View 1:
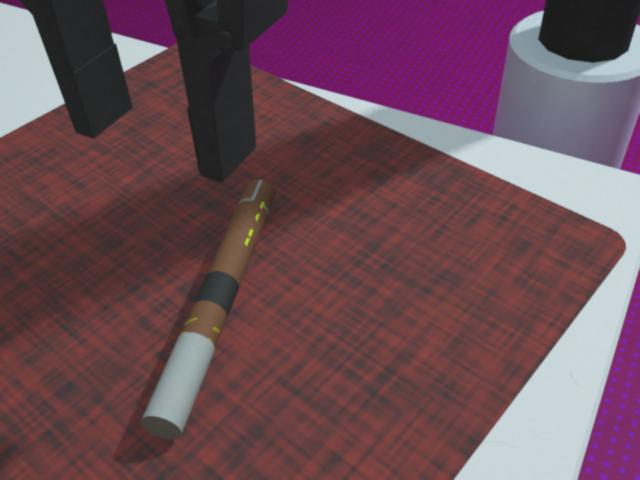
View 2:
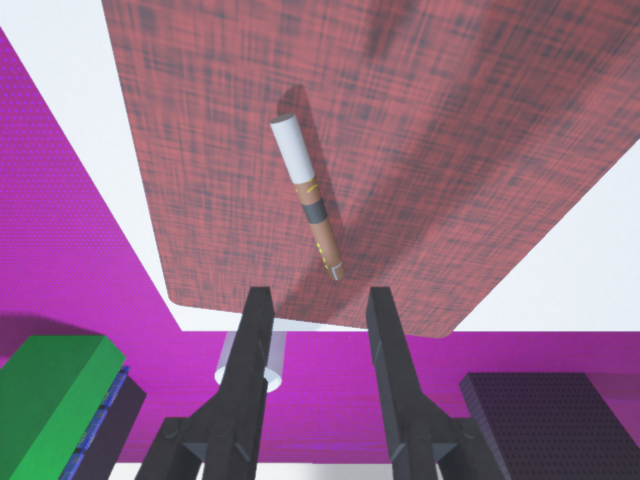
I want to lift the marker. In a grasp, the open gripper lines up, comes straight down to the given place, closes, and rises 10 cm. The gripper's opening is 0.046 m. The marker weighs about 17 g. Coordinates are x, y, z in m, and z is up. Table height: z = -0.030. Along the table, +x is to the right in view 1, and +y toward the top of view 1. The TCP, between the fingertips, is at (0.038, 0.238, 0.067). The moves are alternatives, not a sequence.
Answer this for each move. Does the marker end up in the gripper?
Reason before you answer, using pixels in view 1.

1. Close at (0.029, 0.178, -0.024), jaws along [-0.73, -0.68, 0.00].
Open fingertips: (109, 462) and (209, 388)
Their height above the table: 0.006 m
Way in: a finger hits the marker at (190, 358).
Answer: No

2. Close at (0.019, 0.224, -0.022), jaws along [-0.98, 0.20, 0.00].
Open fingertips: (104, 319) and (205, 334)
Their height above the table: 0.008 m
Way in: a finger hits the marker at (198, 334).
Answer: No
